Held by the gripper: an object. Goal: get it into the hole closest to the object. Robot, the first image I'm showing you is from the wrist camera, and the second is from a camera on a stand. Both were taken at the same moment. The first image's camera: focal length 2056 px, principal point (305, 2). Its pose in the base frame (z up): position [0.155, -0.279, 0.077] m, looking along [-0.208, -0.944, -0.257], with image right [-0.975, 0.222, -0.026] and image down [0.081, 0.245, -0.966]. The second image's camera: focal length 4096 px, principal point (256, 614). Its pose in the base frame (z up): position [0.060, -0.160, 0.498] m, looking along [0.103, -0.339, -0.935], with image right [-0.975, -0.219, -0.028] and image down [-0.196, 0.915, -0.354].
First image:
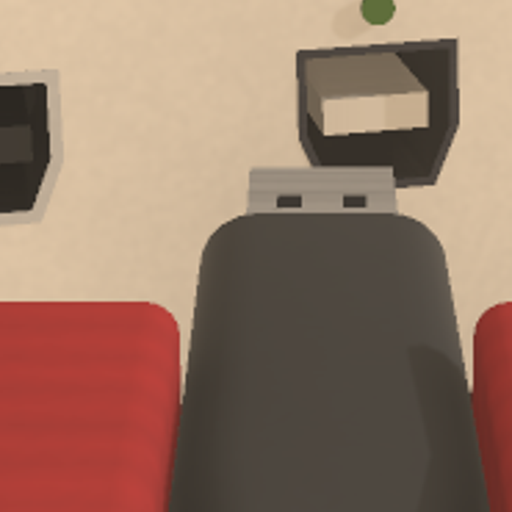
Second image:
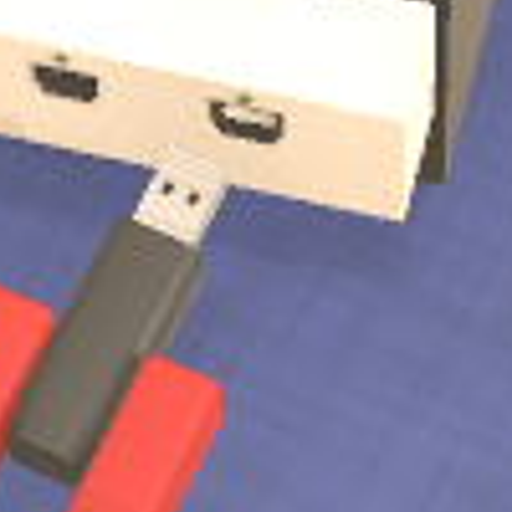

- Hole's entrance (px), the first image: (378, 117)
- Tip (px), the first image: (321, 226)
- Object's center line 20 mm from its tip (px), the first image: (324, 380)
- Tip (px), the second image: (200, 169)
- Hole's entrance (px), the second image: (247, 123)
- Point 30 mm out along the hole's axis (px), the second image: (186, 334)
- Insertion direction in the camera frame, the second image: [0.25, -0.91, 0.34]
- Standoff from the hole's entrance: 5.6 mm
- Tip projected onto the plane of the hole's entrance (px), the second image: (211, 131)
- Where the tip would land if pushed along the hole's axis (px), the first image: (302, 194)
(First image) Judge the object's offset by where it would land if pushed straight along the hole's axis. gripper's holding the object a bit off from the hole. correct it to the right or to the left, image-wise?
to the right
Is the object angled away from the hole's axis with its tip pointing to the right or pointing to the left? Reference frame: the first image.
Right
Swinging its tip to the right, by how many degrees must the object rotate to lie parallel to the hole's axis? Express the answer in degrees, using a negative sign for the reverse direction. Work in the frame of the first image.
-11.0
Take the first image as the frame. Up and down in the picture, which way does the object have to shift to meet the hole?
Up
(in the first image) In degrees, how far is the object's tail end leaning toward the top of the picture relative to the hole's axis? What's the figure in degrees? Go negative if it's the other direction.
-0.4
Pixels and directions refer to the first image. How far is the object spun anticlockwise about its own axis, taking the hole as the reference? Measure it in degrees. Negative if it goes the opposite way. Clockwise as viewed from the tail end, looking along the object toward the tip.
-1.5
